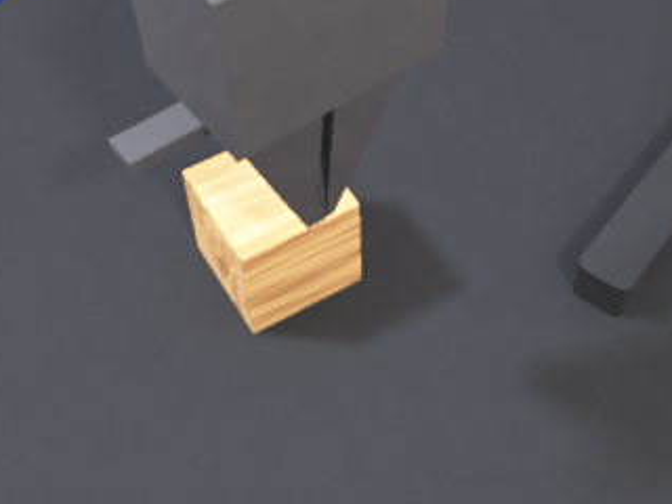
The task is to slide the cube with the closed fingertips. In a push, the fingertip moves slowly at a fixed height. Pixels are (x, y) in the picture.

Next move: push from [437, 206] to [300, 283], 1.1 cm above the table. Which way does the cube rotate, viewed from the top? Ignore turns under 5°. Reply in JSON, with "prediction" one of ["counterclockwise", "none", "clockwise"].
{"prediction": "clockwise"}
